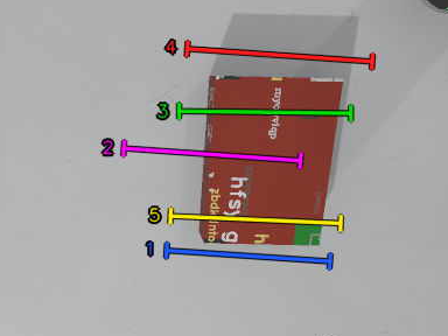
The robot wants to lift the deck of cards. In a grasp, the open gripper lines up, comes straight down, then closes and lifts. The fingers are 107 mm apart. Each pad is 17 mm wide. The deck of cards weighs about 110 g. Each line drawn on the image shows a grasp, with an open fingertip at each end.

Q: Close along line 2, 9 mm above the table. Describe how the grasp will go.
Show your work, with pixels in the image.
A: Open fingertips: (123, 148) and (300, 160)
Way in: a finger hits the deck of cards at (311, 150).
Answer: A finger hits the deck of cards on the way in.
